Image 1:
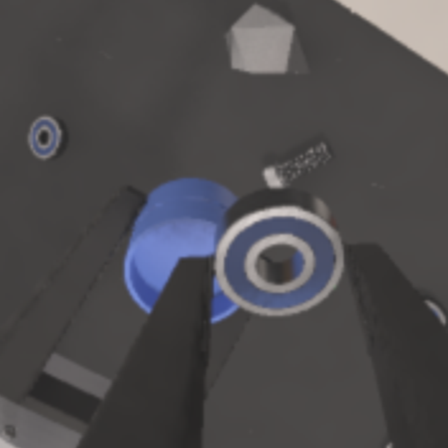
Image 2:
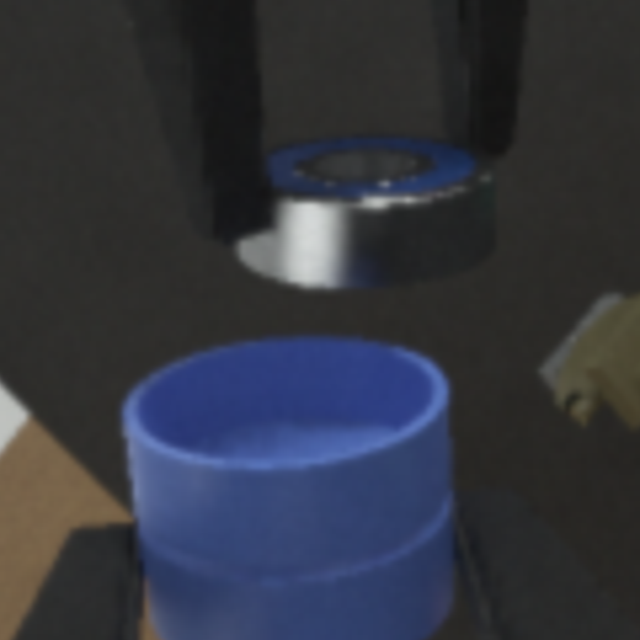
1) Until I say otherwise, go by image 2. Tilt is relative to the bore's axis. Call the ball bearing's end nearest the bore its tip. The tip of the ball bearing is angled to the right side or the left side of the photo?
It is angled to the left side.

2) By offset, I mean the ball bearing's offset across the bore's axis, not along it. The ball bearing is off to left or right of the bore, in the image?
Right

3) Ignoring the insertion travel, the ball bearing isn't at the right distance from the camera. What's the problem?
It's too far from the camera.

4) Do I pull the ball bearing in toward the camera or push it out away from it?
Pull it in toward the camera, 22.5 mm.
